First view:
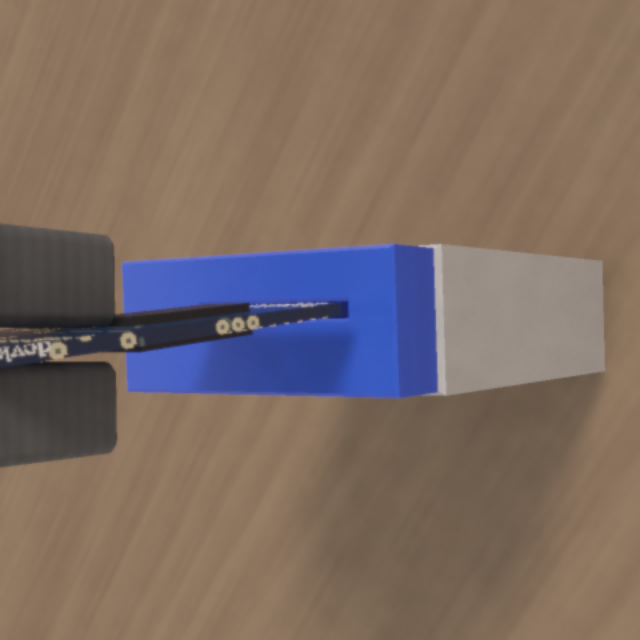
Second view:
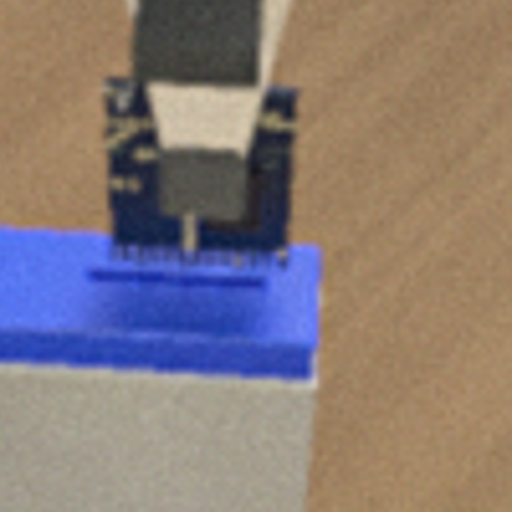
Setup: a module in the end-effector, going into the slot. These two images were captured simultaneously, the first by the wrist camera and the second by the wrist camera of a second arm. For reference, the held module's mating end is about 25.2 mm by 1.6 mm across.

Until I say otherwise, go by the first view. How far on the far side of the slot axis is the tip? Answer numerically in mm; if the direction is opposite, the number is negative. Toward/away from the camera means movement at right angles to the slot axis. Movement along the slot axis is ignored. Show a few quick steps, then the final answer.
The first view: tip at (266, 310), slot at (270, 311)
The second view: tip at (199, 262), slot at (176, 277)
Let g be the gap along the axis, d the offset away from the first view's camera, and s the offset downward in the first view
s ≈ -0.1 mm
In the first view it looks 0.4 mm out along the axis: 0.73 g + 0.68 d = 0.4
In the second view it looks 3.2 mm across the axis (right is positive): -1.0 d - 0.06 s = 3.2
Solving: g = 3.5 mm, d = -3.2 mm
Answer: -3.2
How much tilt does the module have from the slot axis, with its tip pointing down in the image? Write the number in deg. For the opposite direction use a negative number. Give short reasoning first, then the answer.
Tip at (266, 310)
30 mm back along its center line: (18, 343)
If it were straight, that would be at (17, 312)
The difference has a component of 31.3 px down in the image
At about 10.41 px/mm, that's 31.3 / 10.41 = 3.0 mm
Its tail end leans asin(3.0 / 30) = 6° that way, so its tip points up in the image
Answer: -6
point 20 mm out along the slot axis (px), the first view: (128, 312)
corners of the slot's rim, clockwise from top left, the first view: (200, 305), (346, 300), (346, 318), (201, 321)
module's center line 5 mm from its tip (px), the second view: (199, 241)
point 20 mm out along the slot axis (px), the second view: (179, 182)
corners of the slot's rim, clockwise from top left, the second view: (87, 266), (266, 276), (266, 288), (86, 277)
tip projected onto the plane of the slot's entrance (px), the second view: (199, 278)
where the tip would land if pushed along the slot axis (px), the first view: (288, 310)
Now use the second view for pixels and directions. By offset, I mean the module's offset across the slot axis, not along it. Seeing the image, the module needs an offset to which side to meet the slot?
The left
